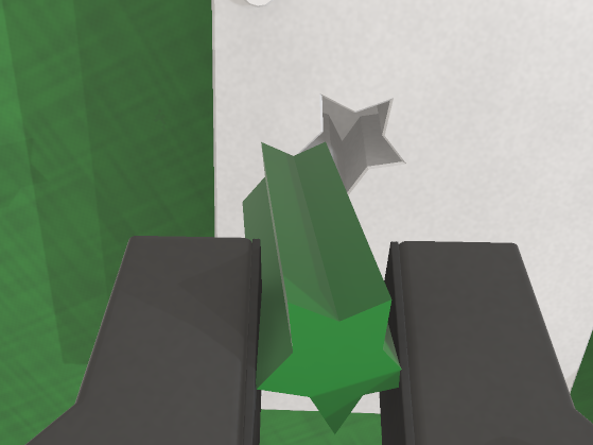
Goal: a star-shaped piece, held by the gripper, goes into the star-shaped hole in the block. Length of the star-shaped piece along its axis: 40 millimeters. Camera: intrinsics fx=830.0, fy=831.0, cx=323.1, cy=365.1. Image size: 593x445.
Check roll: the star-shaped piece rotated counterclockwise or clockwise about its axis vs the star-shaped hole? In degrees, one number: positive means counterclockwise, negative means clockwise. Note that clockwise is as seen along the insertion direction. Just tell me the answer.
2
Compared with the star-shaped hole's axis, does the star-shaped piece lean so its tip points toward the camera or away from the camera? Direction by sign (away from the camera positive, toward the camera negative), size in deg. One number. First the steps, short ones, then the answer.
If it were straight, the star-shaped piece would be seen about 28° from end-on
It's seen about 18° from end-on
Its back end leans 28 - 18 = 10° toward the camera, so its tip points away from the camera
So: 10
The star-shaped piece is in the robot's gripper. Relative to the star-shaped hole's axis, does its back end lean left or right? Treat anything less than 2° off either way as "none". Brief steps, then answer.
Tip at [293, 185]
30 mm back along its center line: [322, 301]
If it were straight, that would be at [291, 357]
The difference has a component of 34.9 px right
At about 12.21 px/mm, that's 34.9 / 12.21 = 2.9 mm
Its back end leans asin(2.9 / 30) = 6° that way, so its tip points left
So: Right
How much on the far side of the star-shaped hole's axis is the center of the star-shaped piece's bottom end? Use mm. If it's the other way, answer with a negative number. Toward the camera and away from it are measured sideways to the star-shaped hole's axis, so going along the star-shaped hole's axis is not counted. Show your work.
Tip at [293, 185], star-shaped hole at [351, 143]
Gap along the axis ≈ 19.6 mm
Pushed straight in, it lands at [294, 112]
Its miss has a component of 34.1 px toward the camera
Scale that way ≈ 7.24 px/mm
Offset = 34.1 / 7.24 = 4.7 mm
So: -4.7
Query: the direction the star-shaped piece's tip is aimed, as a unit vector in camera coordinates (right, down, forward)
[-0.11, -0.50, 0.86]
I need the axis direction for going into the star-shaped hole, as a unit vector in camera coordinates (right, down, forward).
[-0.02, -0.65, 0.76]
